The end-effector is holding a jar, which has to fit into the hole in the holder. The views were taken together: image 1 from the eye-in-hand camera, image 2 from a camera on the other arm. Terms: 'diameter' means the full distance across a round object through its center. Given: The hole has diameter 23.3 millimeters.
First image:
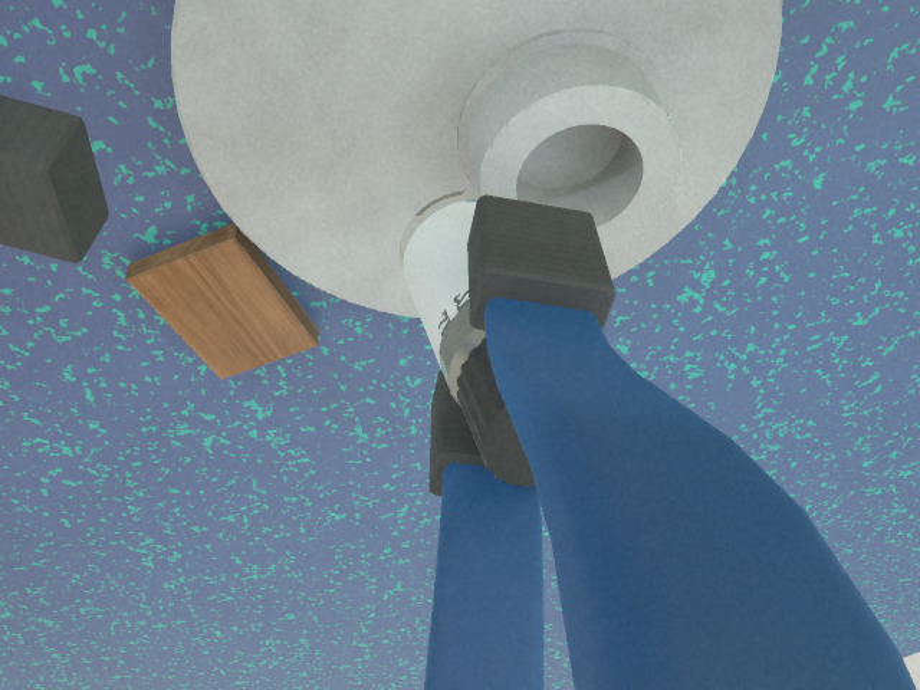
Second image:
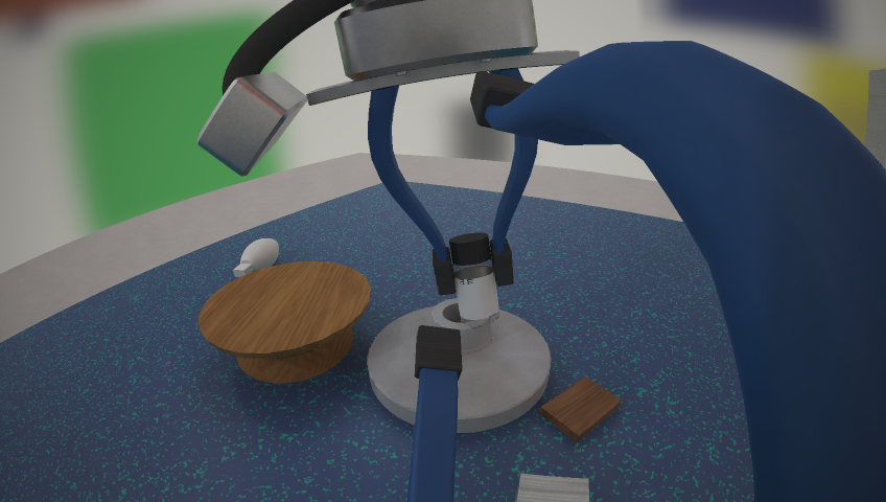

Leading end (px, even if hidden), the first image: (457, 241)
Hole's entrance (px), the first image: (579, 181)
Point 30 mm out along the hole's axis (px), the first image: (620, 293)
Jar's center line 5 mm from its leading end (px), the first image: (465, 256)
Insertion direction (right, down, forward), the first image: [-0.11, -0.72, 0.68]
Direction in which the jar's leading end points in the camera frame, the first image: [-0.28, -0.62, 0.73]
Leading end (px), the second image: (480, 319)
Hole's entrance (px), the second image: (461, 312)
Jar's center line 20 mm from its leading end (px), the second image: (475, 287)
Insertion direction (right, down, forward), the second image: [0.02, 0.92, 0.39]
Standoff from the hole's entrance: 8 mm
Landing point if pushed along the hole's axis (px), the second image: (480, 331)
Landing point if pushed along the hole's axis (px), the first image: (452, 213)

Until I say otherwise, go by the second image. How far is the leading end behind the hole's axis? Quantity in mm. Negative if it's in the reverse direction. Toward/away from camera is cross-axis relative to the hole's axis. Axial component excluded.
-21

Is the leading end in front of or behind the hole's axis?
In front

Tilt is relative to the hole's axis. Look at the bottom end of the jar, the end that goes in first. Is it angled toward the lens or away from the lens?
toward

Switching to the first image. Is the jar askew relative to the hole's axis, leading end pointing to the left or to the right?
Left

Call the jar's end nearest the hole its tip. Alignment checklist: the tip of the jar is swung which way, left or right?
left

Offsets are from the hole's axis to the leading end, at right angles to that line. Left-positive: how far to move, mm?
-24 mm

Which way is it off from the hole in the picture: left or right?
Left
